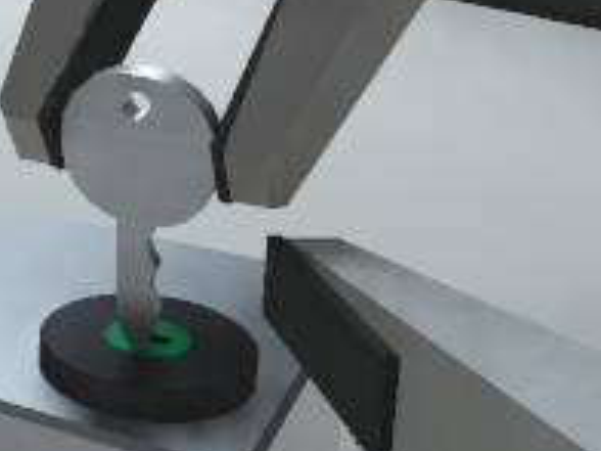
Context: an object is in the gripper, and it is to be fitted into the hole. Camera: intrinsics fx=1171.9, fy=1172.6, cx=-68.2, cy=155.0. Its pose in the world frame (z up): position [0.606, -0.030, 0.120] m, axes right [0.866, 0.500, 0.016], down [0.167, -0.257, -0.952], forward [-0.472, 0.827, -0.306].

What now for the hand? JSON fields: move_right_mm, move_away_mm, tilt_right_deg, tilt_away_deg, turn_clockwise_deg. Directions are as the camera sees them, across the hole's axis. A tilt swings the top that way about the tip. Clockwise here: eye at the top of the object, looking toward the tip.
{"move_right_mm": 1.0, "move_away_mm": 3.0, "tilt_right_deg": 3, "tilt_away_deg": 9, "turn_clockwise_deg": -2}
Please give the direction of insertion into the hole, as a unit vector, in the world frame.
[0.00, 0.00, -1.00]
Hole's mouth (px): [147, 337]
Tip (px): [140, 343]
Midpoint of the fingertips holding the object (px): [131, 160]
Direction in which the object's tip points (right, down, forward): [0.08, 0.90, 0.44]
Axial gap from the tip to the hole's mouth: 0 mm
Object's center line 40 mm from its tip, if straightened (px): [161, 72]
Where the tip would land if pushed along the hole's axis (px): [140, 345]
